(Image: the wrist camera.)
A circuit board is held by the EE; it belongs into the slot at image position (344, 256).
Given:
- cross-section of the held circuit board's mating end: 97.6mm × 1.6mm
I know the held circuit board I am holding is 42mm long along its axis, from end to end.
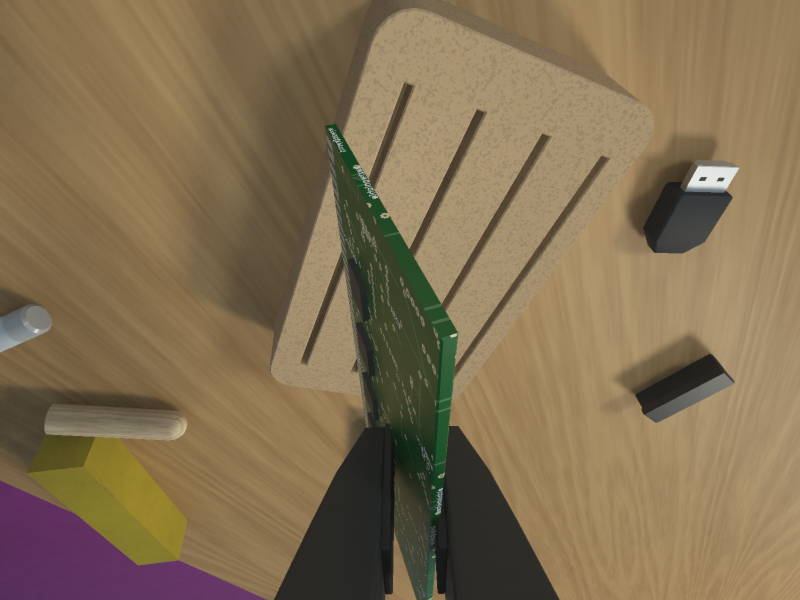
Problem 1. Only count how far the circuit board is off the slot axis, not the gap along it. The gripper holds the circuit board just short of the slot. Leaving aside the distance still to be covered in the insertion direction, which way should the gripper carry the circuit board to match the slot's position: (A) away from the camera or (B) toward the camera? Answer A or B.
A
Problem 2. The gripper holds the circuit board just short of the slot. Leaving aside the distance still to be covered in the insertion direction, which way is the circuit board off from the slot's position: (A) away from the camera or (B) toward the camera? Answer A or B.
B
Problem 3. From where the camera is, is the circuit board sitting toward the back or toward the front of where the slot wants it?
front
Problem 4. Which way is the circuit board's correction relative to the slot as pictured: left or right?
Left
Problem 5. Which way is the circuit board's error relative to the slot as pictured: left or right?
Right
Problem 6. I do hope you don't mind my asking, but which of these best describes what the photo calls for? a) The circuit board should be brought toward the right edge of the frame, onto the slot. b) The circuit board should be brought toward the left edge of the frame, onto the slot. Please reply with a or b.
b
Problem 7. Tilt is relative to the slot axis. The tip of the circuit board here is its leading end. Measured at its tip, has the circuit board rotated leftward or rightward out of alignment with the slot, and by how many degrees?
Leftward, 13°
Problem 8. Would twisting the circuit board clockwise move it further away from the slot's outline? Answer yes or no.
No
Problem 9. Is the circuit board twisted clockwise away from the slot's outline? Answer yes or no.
No
